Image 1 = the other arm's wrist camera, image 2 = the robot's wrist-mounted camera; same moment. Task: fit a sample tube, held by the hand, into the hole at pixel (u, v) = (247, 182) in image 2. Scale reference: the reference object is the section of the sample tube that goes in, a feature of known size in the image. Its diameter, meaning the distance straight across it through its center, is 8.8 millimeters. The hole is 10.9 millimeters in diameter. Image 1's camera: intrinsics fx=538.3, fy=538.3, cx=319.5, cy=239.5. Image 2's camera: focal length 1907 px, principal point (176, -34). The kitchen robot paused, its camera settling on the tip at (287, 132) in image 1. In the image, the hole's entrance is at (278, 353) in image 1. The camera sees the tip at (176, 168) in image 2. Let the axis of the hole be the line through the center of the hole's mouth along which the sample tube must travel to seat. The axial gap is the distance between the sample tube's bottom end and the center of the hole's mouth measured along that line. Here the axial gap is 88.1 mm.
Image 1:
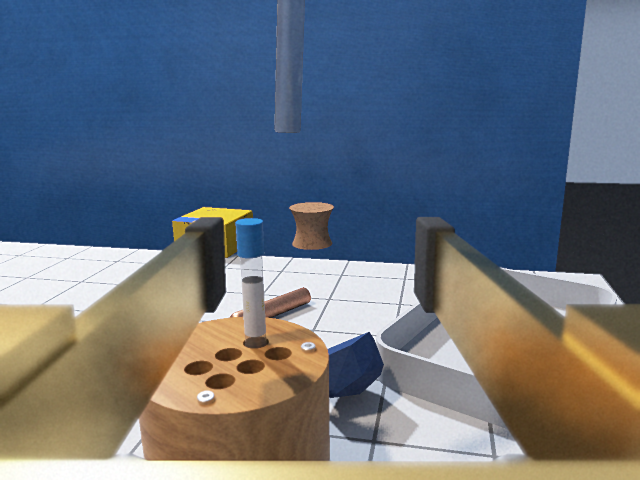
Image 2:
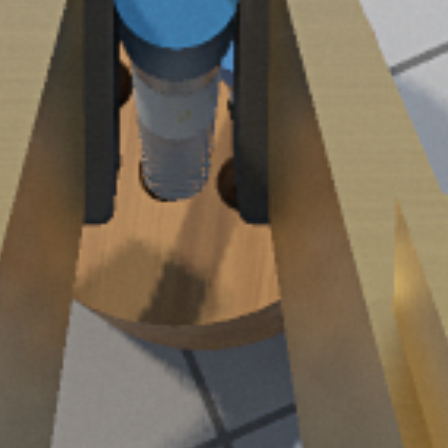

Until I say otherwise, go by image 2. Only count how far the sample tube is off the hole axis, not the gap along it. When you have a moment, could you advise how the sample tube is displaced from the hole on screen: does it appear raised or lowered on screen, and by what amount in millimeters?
Lowered, 12.0 mm
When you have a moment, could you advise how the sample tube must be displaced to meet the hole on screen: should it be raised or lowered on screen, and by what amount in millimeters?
Raised, 12.0 mm
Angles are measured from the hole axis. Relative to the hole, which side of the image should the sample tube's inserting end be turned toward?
Right
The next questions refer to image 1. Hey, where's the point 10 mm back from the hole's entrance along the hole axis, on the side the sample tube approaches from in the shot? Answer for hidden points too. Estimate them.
(277, 330)
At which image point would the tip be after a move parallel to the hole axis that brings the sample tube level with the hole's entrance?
(295, 366)
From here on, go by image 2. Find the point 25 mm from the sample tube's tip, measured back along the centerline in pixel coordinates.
(176, 134)
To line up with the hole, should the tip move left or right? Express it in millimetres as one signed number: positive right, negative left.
4.2
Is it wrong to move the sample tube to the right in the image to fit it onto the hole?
No
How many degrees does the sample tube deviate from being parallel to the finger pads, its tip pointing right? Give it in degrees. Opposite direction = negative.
0
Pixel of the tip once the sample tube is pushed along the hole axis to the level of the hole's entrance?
(223, 251)
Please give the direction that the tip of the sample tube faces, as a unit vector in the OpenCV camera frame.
[0.00, 0.26, 0.96]
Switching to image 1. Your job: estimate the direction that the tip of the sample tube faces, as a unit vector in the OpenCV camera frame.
[-0.04, 0.98, 0.22]
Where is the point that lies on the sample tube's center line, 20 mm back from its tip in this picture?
(289, 70)
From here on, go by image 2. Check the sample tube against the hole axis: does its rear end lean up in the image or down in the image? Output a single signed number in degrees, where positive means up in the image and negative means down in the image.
0
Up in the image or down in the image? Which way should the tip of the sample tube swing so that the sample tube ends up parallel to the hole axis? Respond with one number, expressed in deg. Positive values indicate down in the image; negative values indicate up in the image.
0
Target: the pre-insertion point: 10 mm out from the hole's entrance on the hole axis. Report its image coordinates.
(243, 173)
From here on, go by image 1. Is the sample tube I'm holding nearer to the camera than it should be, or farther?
It's nearer than it should be.
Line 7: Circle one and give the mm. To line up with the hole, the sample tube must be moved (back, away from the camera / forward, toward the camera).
Back, away from the camera, 11.0 mm
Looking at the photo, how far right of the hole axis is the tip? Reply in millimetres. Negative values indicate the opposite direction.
6.5
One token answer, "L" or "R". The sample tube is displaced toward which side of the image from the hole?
R
